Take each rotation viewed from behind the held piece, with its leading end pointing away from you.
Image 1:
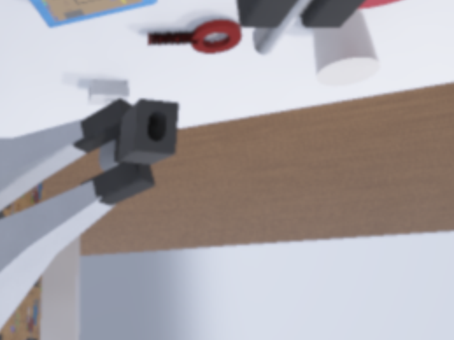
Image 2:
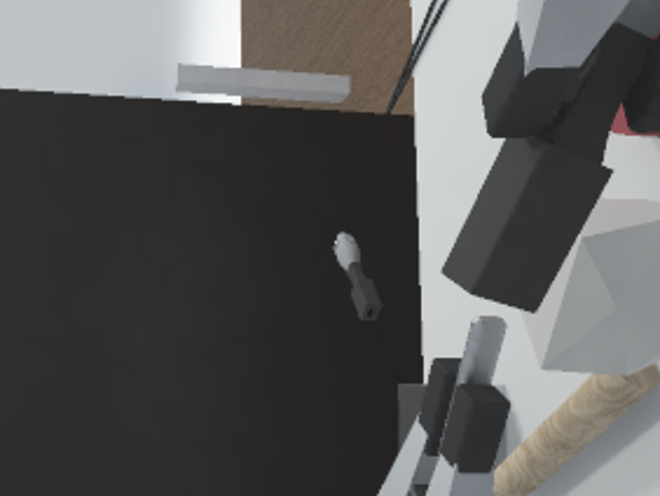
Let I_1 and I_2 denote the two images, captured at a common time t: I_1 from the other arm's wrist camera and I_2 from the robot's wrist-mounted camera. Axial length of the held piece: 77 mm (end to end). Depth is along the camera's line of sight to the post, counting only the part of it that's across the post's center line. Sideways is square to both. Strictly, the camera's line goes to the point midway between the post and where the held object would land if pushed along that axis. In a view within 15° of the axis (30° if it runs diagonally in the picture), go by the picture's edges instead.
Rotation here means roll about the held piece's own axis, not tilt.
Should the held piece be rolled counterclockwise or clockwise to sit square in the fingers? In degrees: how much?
clockwise, 15°
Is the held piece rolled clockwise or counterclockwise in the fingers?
counterclockwise
